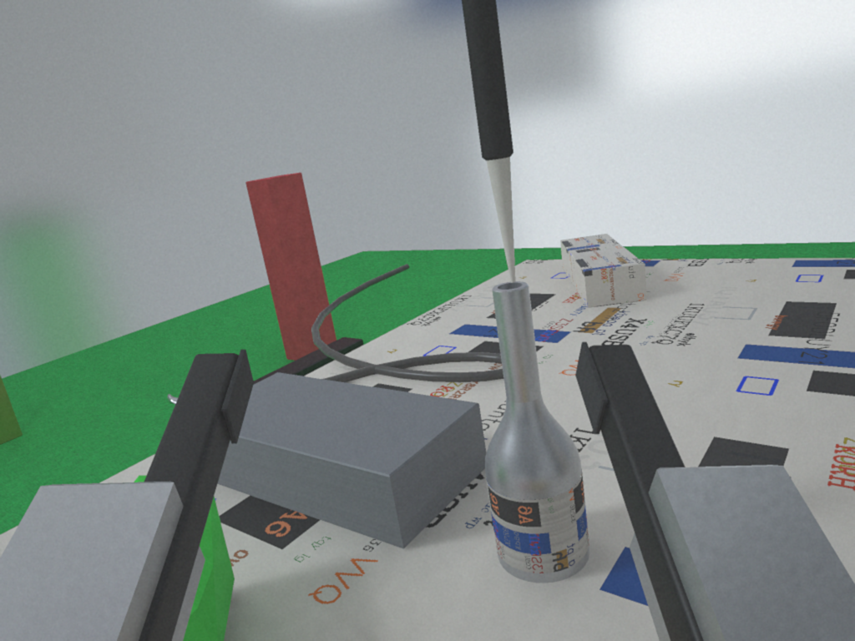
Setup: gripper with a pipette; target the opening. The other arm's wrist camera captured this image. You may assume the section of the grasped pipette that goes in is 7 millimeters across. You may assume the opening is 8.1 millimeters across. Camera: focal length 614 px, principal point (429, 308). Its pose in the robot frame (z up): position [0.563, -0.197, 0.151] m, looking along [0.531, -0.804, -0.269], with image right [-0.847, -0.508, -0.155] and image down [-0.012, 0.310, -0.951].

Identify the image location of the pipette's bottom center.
(513, 281)
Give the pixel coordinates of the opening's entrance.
(510, 286)
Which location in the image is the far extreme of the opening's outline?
(509, 282)
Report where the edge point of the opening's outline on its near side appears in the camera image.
(510, 289)
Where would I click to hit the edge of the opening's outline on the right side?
(522, 284)
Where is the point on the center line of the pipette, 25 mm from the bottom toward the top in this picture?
(503, 201)
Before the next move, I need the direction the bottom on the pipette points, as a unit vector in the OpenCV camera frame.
[0.15, 0.95, 0.27]
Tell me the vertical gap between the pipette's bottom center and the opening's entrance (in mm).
3.1
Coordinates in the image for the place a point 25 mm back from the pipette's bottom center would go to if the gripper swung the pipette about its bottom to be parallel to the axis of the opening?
(503, 201)
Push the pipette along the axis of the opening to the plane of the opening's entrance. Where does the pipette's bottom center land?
(514, 291)
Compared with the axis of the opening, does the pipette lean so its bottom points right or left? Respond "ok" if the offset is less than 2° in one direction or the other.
ok
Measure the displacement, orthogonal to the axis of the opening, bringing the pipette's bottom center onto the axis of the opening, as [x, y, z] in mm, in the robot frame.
[4.1, -6.0, 0.0]
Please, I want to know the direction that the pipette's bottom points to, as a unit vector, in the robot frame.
[0.00, 0.00, -1.00]
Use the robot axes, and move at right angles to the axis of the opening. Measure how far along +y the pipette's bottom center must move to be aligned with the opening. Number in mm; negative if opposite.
-6.0
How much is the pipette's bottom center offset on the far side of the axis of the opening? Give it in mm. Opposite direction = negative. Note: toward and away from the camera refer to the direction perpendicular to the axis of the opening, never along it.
-7.2
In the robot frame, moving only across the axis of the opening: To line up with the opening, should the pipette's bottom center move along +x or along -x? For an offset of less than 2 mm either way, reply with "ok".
+x
